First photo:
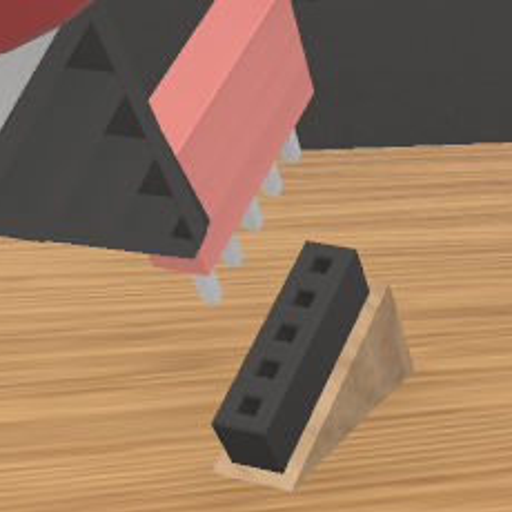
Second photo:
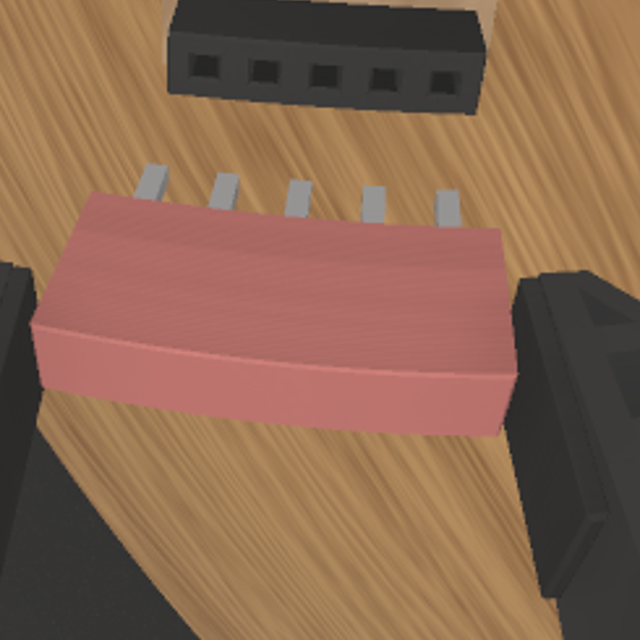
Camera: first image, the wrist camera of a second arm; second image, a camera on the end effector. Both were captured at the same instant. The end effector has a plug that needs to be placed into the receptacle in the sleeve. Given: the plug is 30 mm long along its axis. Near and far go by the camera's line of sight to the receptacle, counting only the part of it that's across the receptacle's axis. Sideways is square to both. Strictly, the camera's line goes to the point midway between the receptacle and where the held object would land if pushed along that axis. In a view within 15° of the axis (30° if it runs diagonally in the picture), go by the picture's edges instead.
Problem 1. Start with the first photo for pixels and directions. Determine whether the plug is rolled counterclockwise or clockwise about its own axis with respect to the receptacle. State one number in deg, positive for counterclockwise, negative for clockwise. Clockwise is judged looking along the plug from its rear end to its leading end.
1
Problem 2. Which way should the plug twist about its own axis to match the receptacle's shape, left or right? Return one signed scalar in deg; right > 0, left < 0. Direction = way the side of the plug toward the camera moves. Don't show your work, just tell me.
-1
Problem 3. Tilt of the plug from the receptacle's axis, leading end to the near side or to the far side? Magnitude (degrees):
Near side, 2°
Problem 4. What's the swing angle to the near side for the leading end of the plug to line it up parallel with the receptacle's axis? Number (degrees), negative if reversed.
-2
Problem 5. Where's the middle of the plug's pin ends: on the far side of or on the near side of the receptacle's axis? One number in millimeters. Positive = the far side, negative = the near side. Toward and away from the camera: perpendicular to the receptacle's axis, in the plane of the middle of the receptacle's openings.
1
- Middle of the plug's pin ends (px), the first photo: (254, 225)
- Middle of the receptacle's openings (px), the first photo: (285, 331)
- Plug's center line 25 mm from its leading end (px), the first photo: (209, 95)
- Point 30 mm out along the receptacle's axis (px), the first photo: (234, 208)
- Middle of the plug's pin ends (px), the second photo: (300, 188)
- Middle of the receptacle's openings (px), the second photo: (325, 78)
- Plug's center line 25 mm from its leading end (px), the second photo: (274, 355)
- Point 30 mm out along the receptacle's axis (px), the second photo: (319, 229)
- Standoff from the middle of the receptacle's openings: 24 mm
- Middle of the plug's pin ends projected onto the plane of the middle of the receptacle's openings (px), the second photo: (308, 73)
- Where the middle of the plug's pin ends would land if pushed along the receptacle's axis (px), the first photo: (293, 322)
